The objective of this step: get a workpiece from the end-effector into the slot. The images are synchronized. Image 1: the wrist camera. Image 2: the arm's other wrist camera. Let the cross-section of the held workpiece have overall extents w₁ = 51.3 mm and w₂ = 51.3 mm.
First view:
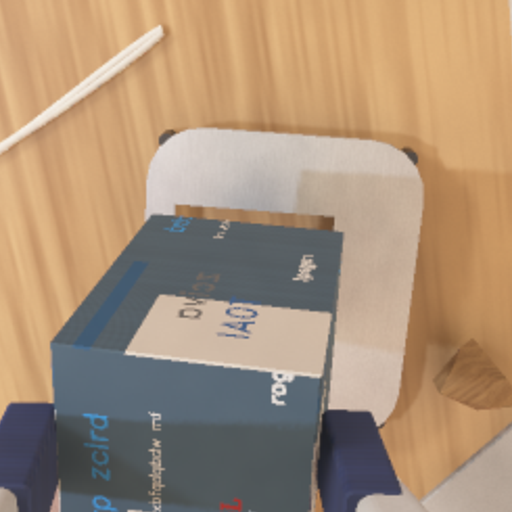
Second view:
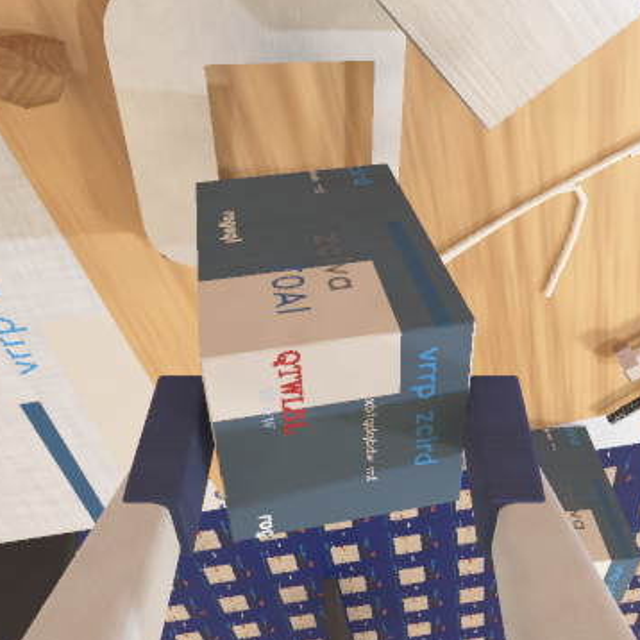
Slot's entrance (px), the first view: (249, 286)
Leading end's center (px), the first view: (243, 308)
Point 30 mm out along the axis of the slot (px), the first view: (243, 319)
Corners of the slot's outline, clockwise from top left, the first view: (174, 204), (335, 216), (320, 364), (168, 351)
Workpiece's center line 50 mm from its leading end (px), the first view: (205, 409)
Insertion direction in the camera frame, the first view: [0.06, -0.28, 0.96]
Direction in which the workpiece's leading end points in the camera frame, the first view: [0.16, -0.36, 0.92]
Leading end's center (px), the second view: (299, 253)
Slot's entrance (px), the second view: (293, 138)
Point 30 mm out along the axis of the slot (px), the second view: (296, 187)
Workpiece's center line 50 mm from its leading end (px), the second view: (327, 366)
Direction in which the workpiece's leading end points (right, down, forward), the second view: [-0.20, -0.53, 0.83]
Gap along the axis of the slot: 49 mm
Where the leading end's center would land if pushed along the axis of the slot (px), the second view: (294, 166)
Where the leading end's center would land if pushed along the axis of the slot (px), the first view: (252, 256)
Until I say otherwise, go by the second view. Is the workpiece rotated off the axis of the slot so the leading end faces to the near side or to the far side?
Far side
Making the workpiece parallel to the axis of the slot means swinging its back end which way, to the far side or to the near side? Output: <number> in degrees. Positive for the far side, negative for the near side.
5.9
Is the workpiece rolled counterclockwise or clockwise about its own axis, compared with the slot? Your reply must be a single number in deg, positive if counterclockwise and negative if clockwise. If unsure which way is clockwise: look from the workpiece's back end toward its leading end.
0.9
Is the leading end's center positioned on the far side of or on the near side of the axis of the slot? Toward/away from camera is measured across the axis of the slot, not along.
Far side
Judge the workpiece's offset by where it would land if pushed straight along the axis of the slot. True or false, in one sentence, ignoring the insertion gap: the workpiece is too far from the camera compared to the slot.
True, it is too far from the camera.
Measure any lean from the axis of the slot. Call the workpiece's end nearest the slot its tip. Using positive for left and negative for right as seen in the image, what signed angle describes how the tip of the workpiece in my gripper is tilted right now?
5.7°
